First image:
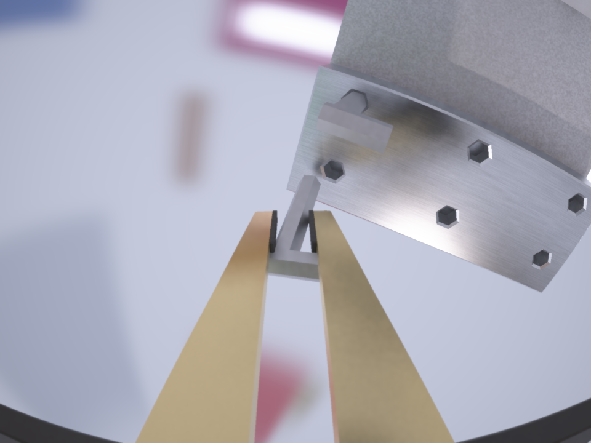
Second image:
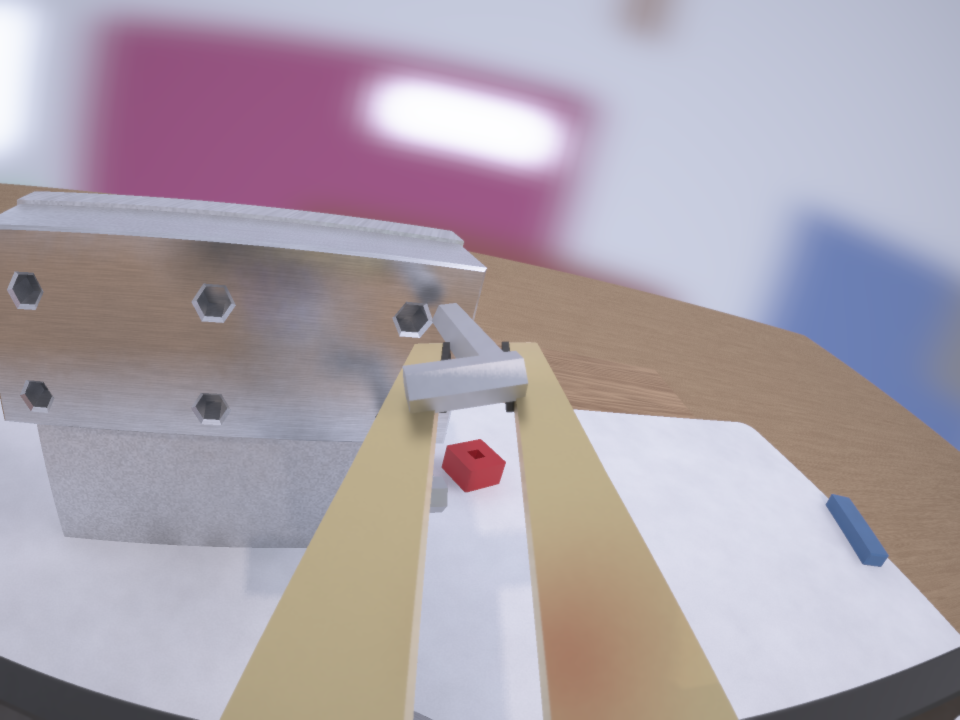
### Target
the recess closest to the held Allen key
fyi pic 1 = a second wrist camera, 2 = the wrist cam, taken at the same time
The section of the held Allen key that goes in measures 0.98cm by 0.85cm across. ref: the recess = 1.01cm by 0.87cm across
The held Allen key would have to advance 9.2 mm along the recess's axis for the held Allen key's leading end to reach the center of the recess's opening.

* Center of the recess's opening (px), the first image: [332, 171]
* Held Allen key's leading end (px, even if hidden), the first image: [310, 182]
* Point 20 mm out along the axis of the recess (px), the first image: [322, 187]
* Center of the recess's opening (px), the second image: [413, 320]
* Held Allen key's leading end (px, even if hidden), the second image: [448, 318]
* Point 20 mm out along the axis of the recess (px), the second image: [430, 349]
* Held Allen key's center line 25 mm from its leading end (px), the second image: [467, 342]
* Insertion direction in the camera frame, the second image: [-0.33, -0.45, 0.83]
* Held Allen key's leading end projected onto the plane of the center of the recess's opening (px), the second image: [439, 306]
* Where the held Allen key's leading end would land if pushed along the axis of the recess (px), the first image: [315, 175]
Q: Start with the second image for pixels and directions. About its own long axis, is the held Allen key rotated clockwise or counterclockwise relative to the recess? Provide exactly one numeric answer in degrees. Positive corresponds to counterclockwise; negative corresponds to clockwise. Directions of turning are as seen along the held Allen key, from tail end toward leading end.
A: 15
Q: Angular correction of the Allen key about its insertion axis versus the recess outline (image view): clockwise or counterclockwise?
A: clockwise
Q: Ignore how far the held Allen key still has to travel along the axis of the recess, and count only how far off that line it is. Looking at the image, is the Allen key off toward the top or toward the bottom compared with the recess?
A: It's off toward the top of the image.
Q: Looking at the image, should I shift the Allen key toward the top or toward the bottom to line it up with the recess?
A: Shift it toward the bottom of the image.
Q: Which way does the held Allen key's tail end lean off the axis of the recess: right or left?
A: Left
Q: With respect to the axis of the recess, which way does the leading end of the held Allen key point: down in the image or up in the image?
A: Down
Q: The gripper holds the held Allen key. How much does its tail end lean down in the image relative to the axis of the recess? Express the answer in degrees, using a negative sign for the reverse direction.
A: -10
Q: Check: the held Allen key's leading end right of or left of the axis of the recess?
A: Right
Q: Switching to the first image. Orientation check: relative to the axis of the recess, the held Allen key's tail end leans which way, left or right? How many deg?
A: 5 deg right
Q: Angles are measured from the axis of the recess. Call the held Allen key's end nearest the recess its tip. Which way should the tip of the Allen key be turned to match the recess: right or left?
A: Right
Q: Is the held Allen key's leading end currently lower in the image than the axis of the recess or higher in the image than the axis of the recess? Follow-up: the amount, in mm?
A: 3.2 mm lower
